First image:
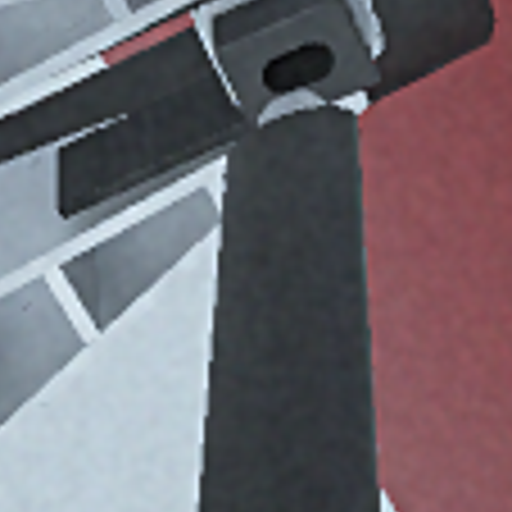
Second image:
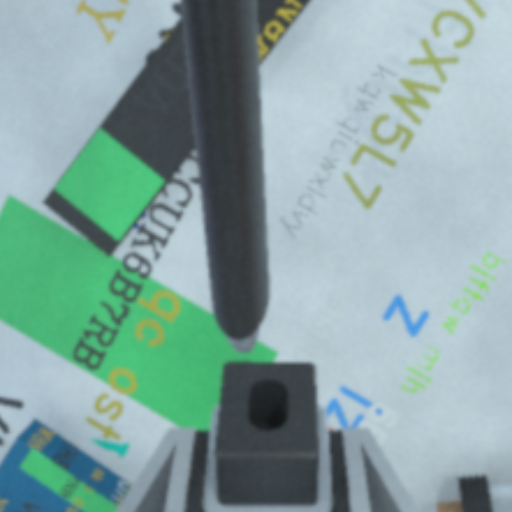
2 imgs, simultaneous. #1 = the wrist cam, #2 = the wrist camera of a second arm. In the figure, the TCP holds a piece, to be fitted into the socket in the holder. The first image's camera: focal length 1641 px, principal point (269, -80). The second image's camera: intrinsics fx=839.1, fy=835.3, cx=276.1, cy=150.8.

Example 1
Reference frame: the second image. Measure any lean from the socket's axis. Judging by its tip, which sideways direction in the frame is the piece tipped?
Right
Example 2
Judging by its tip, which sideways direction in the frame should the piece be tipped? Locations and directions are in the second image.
Left
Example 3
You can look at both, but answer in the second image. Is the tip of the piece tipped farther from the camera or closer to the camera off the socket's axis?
farther
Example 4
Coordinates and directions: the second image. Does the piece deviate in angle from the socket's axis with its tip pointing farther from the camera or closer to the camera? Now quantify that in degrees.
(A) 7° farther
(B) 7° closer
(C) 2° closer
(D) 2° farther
A
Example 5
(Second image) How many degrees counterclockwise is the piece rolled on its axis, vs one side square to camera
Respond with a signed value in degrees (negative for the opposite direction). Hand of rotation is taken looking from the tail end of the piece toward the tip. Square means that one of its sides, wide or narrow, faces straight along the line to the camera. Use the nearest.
-4
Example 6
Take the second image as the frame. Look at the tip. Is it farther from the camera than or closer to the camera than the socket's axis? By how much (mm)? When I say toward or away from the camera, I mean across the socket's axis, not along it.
closer, 0.7 mm
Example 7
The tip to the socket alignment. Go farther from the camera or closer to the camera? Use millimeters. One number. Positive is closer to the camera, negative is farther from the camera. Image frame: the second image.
-0.7
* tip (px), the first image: (292, 103)
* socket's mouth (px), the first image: (298, 68)
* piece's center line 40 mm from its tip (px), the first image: (288, 400)
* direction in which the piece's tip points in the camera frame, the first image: [0.02, -0.41, 0.91]
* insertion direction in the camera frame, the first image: [-0.10, -0.39, 0.92]
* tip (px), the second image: (244, 337)
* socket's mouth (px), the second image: (268, 403)
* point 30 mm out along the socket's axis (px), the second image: (266, 159)
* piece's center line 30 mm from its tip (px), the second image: (224, 79)
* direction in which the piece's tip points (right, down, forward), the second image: [0.03, 0.82, 0.58]
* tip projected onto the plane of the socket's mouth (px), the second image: (245, 409)
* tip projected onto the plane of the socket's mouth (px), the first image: (281, 52)
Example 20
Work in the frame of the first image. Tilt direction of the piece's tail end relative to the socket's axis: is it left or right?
left
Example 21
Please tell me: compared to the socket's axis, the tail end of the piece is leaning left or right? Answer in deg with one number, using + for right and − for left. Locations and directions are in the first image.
-7
